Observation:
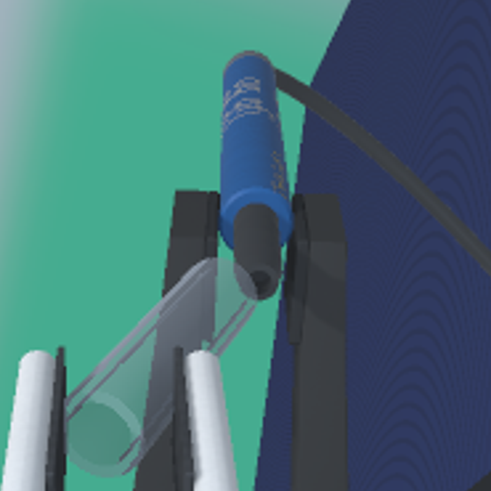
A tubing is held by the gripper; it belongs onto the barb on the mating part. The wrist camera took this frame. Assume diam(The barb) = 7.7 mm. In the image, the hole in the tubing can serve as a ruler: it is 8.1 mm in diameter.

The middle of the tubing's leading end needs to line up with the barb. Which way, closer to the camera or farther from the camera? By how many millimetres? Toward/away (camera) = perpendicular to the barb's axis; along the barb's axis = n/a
farther, 0.9 mm
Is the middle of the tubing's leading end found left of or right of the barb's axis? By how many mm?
left, 5.7 mm
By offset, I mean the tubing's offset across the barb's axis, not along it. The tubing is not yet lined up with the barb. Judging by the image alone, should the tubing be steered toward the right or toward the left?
Toward the right
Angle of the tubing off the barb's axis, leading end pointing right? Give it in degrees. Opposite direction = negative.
17
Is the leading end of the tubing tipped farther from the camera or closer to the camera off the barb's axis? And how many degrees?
farther, 2°
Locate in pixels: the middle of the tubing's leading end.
(220, 293)
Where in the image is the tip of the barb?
(258, 282)
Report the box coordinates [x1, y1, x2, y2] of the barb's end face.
[238, 263, 279, 300]
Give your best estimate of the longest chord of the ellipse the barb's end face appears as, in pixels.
40 px
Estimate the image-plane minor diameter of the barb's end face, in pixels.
37 px
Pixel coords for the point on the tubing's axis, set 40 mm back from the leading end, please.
(118, 412)
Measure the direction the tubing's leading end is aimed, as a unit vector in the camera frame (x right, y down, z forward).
[0.37, -0.45, 0.81]
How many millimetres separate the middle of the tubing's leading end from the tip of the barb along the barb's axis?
6.1 mm
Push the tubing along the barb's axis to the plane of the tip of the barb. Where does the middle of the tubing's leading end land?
(220, 277)
